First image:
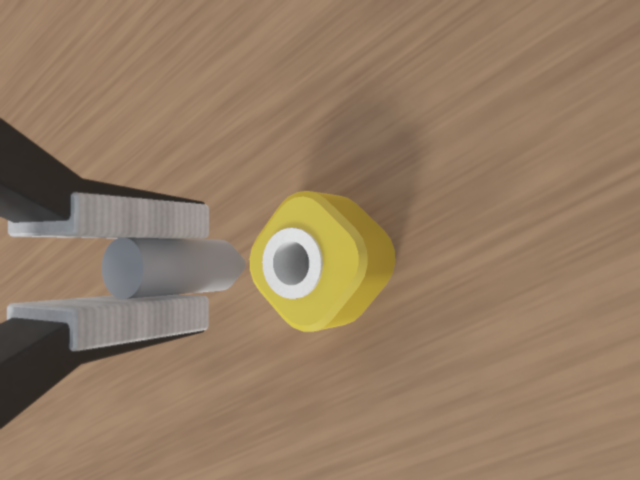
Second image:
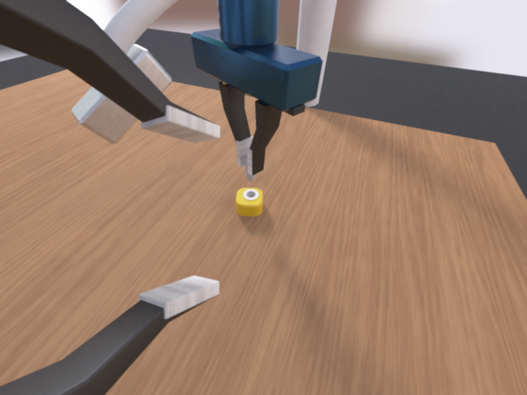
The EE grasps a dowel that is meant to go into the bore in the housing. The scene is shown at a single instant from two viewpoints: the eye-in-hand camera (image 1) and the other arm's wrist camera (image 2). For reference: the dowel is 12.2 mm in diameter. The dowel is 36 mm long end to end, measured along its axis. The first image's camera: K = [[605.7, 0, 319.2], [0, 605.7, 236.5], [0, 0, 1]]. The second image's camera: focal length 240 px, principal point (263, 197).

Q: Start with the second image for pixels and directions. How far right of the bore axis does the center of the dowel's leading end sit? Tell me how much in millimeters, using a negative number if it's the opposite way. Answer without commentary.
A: 0
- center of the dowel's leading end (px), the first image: (238, 264)
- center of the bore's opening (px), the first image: (290, 263)
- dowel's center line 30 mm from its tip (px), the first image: (145, 267)
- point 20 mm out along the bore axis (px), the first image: (245, 264)
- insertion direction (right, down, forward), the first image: [0.53, 0.02, 0.85]
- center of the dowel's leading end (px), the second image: (250, 180)
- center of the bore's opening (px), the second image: (250, 194)
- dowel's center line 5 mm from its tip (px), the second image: (250, 177)
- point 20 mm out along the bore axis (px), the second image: (250, 182)
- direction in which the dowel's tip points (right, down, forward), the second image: [-0.03, 0.71, 0.70]
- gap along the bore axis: 23 mm
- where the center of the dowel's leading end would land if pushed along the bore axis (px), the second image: (250, 194)
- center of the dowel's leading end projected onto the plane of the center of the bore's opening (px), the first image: (291, 262)
